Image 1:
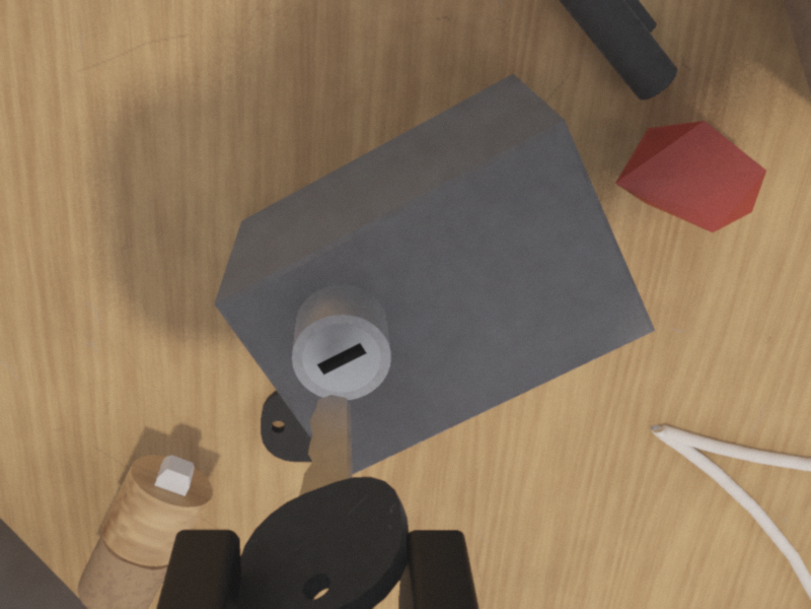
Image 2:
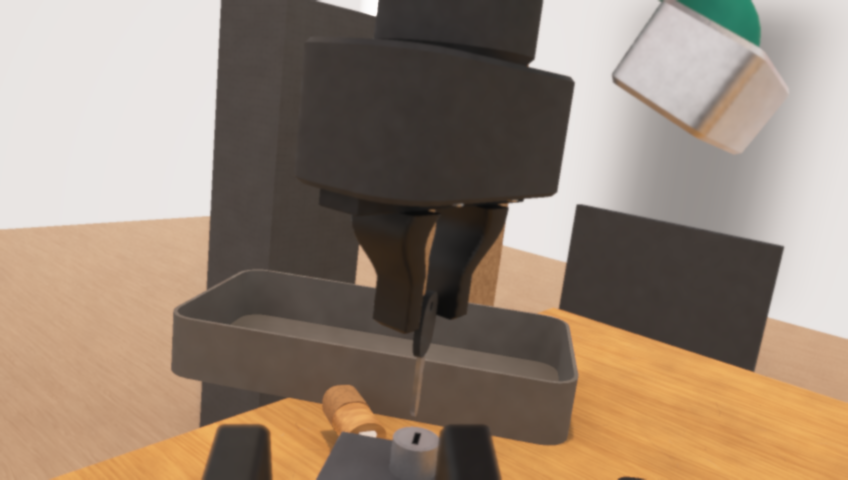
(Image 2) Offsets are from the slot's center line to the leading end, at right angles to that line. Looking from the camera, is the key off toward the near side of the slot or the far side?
Far side
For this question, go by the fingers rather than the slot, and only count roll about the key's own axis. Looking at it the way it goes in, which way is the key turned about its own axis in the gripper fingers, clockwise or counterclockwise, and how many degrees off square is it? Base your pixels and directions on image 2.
26° counterclockwise
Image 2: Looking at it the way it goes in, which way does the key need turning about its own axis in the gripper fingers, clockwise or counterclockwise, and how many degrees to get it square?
26° clockwise
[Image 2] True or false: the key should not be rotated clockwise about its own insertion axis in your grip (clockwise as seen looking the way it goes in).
False
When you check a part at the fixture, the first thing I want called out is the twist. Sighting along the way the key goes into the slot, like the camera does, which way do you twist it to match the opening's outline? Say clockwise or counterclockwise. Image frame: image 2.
counterclockwise
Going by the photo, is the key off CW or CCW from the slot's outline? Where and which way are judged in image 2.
It's off 6° CW.
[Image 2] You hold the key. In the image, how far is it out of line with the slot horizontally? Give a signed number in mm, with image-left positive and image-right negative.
+2 mm
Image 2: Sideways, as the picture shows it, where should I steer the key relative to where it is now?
Further right
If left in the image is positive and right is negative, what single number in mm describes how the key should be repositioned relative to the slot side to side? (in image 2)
-2 mm
